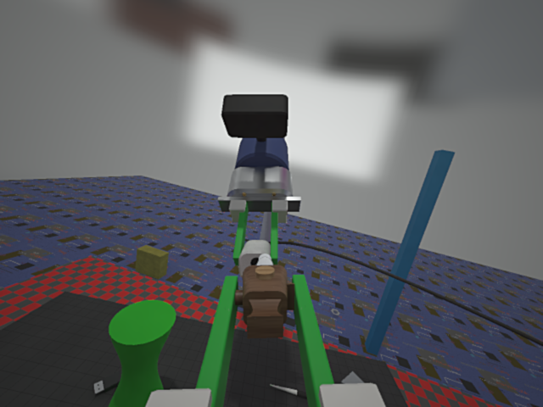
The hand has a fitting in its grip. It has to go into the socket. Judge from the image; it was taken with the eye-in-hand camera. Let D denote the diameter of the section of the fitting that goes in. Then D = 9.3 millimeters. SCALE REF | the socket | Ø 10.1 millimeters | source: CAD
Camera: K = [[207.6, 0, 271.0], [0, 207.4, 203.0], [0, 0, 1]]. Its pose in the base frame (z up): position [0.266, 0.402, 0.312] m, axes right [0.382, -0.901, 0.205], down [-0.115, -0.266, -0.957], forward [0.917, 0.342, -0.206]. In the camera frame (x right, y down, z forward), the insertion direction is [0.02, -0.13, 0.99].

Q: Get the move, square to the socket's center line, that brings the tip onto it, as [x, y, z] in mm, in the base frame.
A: [-3.2, 4.8, -17.1]

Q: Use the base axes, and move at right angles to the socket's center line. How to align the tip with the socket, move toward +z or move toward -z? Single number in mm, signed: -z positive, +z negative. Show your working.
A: Move to the right ≈ -6.0 mm, along [0.35, -0.93, 0.02]
Move further from the camera ≈ 17.0 mm, along [-0.06, -0.05, -1.00]
z: -6.0 × 0.02 + 17.0 × -1.0 = -17.1 mm
Answer: 17.1

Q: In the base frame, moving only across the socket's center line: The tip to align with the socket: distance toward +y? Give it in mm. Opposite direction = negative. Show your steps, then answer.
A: Move to the right ≈ -6.0 mm, along [0.35, -0.93, 0.02]
Move further from the camera ≈ 17.0 mm, along [-0.06, -0.05, -1.00]
y: -6.0 × -0.93 + 17.0 × -0.05 = 4.7 mm
Answer: 4.7

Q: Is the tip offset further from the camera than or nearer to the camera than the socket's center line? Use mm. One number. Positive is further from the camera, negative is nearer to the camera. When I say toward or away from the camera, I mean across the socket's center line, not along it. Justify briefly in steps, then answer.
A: Tip at [264, 258], socket at [256, 263]
Gap along the axis ≈ 26.8 mm
Pushed straight in, it lands at [266, 246]
Its miss has a component of 18.3 px nearer to the camera
Scale that way ≈ 1.08 px/mm
Offset = 18.3 / 1.08 = 16.9 mm
Answer: -16.9

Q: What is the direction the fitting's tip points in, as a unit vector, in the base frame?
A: [0.91, 0.40, -0.09]

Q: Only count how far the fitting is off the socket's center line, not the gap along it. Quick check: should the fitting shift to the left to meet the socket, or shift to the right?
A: It should shift to the left.

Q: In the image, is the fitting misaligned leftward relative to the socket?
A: No

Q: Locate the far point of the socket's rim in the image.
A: [255, 268]

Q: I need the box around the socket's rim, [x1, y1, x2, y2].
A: [250, 257, 262, 268]

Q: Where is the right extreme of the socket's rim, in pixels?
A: [262, 264]

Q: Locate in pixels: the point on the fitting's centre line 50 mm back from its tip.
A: [265, 296]

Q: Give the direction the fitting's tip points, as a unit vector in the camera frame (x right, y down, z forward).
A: [-0.03, -0.13, 0.99]

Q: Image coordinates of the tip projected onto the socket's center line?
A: [253, 277]
